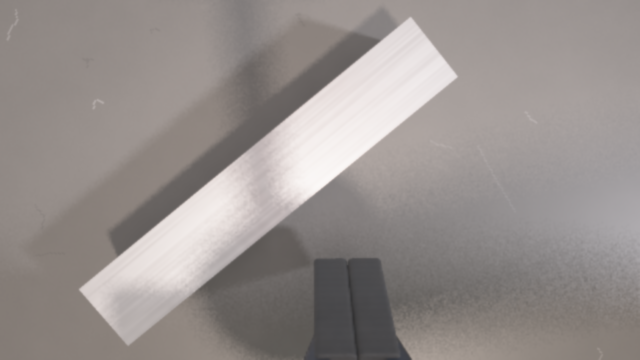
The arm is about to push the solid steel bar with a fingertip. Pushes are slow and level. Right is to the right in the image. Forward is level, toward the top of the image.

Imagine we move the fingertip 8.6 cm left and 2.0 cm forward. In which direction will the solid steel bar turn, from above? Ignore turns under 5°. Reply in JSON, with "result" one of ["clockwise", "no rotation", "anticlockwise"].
{"result": "clockwise"}

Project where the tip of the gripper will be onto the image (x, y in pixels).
(71, 211)

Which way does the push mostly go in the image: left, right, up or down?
left

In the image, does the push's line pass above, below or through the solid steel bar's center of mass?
Below it

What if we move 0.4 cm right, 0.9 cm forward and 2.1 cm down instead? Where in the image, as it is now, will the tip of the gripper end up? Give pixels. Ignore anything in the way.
(353, 234)
